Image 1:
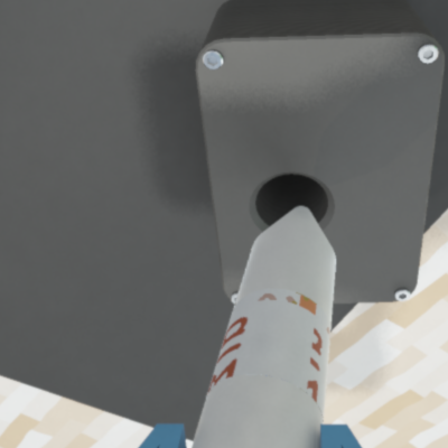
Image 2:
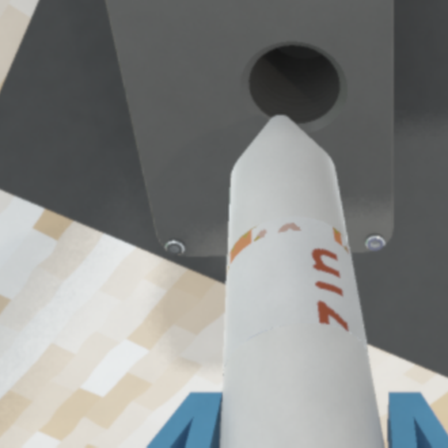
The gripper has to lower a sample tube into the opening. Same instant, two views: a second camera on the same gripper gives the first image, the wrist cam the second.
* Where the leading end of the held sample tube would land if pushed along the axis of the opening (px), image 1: [301, 196]
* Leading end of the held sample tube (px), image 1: [301, 214]
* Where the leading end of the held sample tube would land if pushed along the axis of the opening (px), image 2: [283, 105]
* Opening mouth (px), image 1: [291, 207]
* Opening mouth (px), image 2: [293, 89]
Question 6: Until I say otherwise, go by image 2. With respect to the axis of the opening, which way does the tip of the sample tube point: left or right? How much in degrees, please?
8° left
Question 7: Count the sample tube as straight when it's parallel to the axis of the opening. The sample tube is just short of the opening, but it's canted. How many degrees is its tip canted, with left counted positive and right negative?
+8°
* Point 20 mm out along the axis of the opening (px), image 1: [292, 249]
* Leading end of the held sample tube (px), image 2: [280, 124]
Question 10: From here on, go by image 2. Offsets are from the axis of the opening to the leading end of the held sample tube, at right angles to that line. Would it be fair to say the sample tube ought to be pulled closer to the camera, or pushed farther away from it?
pulled
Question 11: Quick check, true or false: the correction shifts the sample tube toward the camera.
True
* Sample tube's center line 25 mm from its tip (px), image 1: [291, 269]
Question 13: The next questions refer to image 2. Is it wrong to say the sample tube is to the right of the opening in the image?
Yes
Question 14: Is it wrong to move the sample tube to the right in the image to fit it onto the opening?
No
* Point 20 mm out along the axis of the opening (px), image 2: [287, 133]
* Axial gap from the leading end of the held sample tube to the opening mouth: 9.2 mm
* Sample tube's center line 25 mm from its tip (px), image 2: [284, 192]
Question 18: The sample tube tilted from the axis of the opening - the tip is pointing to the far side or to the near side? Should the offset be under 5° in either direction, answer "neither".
neither
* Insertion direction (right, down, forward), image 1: [0.00, -0.49, 0.87]
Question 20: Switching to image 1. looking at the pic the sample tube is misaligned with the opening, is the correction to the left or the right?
to the left
